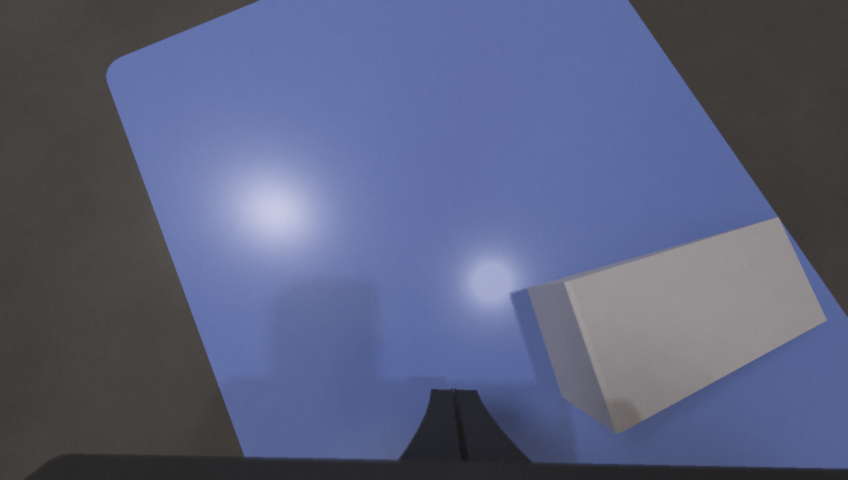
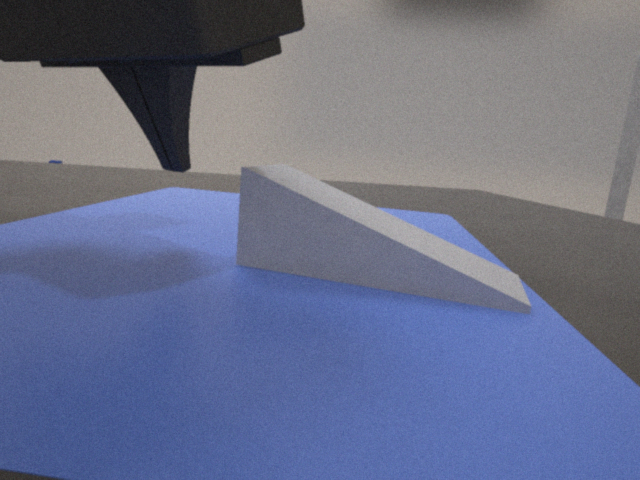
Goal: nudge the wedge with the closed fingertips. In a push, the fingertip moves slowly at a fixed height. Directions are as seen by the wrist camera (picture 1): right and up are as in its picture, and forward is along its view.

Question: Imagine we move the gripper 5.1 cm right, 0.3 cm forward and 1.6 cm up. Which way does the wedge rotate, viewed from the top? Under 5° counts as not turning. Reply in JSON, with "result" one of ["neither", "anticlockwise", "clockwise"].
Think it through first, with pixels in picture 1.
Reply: The push goes from [453, 395] to [609, 343].
In picture 1, it goes mostly right.
The center of mass is at [656, 315]. Projected to the push's height, it's at [697, 317].
The push's line passes through the center of mass.
Pushing right, through the center of mass, slides it with almost no turn.
Answer: {"result": "neither"}

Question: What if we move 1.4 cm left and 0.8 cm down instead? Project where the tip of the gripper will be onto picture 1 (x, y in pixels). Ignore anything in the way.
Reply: [409, 420]

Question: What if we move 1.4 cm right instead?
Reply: [496, 395]
